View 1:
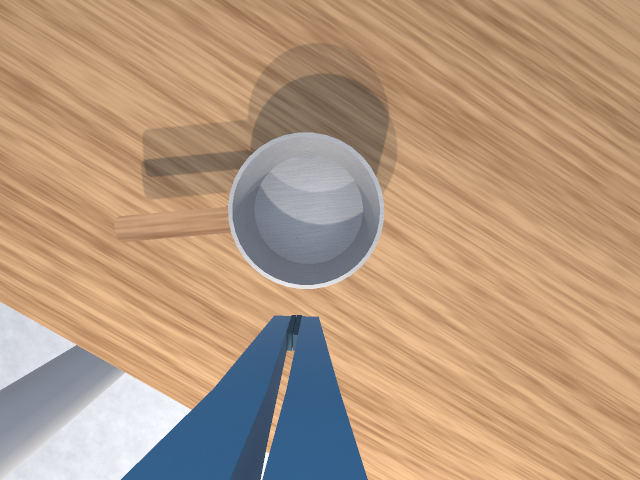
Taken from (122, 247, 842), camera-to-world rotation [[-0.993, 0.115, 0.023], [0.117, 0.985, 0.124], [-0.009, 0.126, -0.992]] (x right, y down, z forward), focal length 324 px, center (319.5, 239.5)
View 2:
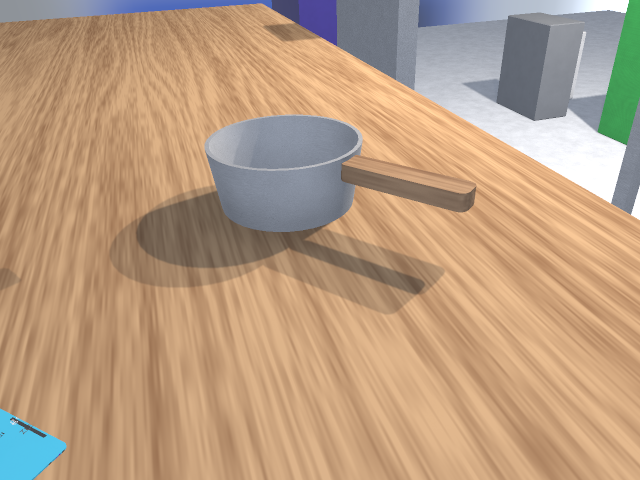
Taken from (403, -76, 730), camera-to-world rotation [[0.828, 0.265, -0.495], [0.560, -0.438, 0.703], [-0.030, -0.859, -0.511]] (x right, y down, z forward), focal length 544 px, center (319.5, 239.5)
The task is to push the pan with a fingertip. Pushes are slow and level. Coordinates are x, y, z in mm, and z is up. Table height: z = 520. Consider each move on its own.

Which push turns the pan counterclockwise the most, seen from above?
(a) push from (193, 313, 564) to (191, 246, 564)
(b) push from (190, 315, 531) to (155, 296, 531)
(b)
